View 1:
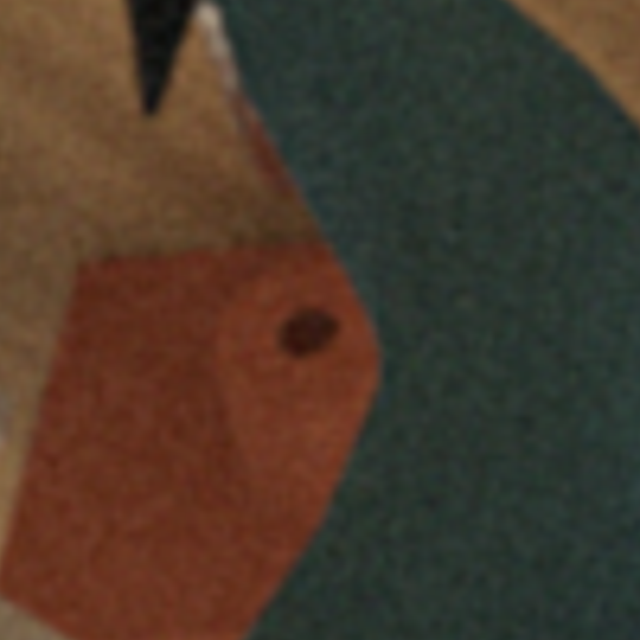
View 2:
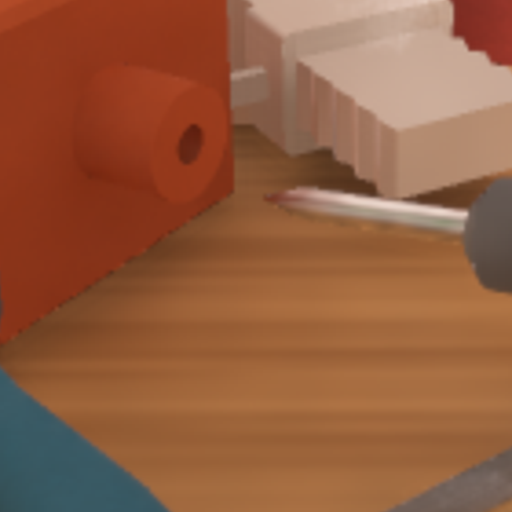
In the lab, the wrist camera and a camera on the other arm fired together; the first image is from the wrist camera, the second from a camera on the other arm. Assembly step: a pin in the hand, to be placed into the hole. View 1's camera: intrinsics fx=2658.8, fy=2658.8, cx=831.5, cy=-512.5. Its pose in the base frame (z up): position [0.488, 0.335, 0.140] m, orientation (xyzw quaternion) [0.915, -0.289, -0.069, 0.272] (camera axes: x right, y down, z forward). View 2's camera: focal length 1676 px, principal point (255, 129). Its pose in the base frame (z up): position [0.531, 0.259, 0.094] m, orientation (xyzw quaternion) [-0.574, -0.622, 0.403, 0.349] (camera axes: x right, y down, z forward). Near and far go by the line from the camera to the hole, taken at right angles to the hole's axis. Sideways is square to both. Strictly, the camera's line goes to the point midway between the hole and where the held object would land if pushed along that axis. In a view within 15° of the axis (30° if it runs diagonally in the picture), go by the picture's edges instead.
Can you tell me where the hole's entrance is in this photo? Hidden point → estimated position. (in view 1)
(306, 331)
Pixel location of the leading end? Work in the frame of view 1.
(287, 197)
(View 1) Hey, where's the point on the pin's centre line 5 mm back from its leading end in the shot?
(271, 152)
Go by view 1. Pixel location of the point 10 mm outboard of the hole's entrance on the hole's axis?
(278, 228)
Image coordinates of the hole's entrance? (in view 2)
(190, 144)
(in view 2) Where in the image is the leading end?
(264, 197)
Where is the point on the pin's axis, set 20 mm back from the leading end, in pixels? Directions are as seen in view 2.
(438, 224)
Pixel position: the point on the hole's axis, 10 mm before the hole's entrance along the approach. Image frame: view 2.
(271, 168)
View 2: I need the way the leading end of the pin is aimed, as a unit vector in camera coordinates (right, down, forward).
[-0.80, -0.10, 0.60]
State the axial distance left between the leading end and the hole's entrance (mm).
9.0 mm
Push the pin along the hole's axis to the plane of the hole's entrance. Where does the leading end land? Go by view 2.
(193, 175)
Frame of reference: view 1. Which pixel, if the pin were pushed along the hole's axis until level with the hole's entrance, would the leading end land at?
(311, 289)
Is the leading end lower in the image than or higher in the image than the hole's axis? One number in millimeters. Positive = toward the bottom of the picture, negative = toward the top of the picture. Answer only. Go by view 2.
2.9
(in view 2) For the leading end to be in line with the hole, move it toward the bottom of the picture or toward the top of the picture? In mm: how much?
up, 2.9 mm
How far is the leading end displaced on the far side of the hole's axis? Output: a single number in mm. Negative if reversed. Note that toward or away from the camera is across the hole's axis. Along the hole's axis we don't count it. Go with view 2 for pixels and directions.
2.0
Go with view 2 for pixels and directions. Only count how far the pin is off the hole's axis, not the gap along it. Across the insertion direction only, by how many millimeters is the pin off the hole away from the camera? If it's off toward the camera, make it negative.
+2.0 mm
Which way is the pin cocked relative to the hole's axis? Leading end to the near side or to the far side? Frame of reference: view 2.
far side
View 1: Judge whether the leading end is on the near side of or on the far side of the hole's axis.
far side
